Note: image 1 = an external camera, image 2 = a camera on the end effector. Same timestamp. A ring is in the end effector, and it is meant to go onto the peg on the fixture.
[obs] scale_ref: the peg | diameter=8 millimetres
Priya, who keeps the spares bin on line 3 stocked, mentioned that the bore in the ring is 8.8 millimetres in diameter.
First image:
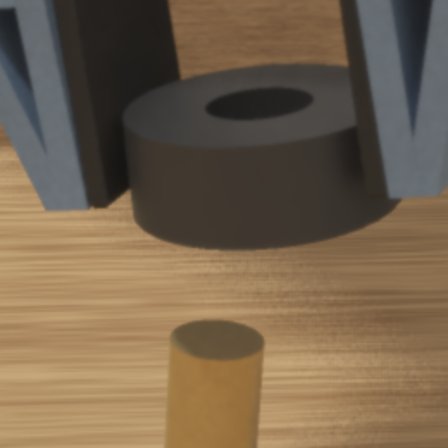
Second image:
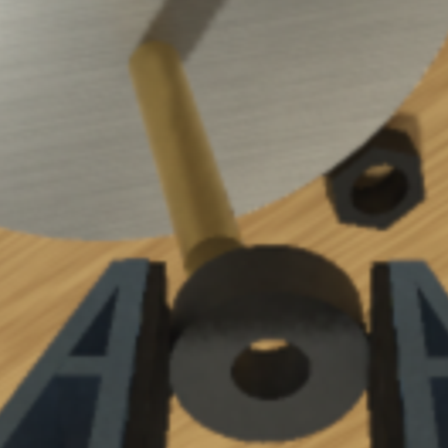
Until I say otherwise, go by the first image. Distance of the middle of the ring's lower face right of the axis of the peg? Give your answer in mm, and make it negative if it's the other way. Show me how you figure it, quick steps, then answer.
Leading end at (268, 204), peg at (217, 339)
Gap along the axis ≈ 12.7 mm
Pushed straight on, it lands at (258, 344)
Its miss has a component of 41.6 px right
Scale that way ≈ 11.87 px/mm
Offset = 41.6 / 11.87 = 3.5 mm
Answer: 3.5

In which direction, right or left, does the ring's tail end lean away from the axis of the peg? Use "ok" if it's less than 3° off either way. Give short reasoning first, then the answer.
Leading end at (268, 204)
10 mm back along its center line: (258, 87)
If it were straight, that would be at (276, 90)
The difference has a component of 18.1 px left
At about 12.43 px/mm, that's 18.1 / 12.43 = 1.5 mm
Its tail end leans asin(1.5 / 10) = 9° that way, so its leading end points right
Answer: Left

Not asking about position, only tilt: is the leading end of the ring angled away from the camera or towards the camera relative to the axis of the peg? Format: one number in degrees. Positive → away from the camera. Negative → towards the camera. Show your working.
If it were straight, the ring would be seen about 67° from end-on
It's seen about 71° from end-on
Its tail end leans 71 - 67 = 4° away from the camera, so its leading end points towards the camera
Answer: -4
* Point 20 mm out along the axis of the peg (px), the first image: (230, 118)
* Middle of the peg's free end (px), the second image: (216, 262)
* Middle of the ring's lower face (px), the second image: (266, 319)
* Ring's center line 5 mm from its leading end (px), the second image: (269, 348)
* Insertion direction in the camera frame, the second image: [-0.22, -0.59, 0.78]
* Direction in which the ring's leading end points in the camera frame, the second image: [-0.06, -0.59, 0.81]
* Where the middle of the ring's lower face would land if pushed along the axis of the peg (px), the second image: (243, 253)

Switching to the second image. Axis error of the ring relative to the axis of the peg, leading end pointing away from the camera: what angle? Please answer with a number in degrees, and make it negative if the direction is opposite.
3
